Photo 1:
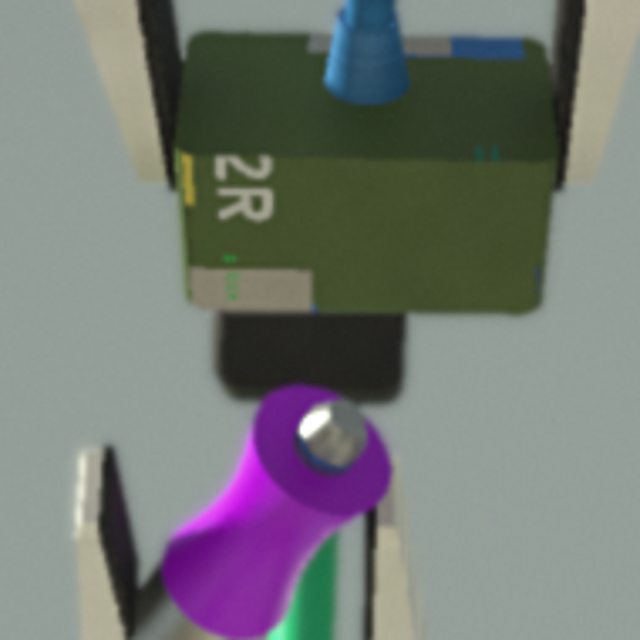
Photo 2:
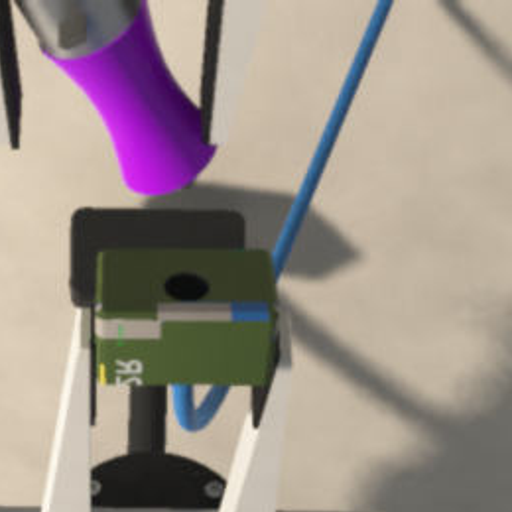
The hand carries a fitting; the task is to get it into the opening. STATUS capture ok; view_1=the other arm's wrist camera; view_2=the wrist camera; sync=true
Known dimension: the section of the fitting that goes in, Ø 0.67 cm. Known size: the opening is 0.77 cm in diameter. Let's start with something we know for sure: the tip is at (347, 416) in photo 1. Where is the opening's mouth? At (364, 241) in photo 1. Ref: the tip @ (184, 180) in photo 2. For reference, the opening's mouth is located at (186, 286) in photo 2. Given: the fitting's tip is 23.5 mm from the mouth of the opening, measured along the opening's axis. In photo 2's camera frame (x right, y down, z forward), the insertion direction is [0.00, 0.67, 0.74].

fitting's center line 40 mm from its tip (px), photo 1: (203, 611)
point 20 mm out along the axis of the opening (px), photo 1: (362, 411)
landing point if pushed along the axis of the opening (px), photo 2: (179, 299)
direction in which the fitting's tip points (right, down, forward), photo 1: [0.45, -0.44, -0.78]
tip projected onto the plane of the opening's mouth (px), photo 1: (349, 218)
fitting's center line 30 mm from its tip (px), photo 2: (99, 31)
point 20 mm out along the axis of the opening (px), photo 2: (191, 187)
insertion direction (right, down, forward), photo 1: [0.03, -0.65, -0.76]
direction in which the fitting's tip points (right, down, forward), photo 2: [0.43, 0.47, 0.77]
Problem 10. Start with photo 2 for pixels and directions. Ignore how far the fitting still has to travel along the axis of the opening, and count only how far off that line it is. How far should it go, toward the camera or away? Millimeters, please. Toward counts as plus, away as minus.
-3.6 mm
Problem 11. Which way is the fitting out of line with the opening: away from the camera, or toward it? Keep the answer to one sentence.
It is out of line toward the camera.
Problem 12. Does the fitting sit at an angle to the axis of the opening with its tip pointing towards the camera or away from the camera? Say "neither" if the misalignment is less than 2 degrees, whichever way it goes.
away
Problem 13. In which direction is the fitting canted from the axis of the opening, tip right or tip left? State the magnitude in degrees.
right, 24 degrees
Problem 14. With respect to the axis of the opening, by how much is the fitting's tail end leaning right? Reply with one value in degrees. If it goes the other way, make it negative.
-24
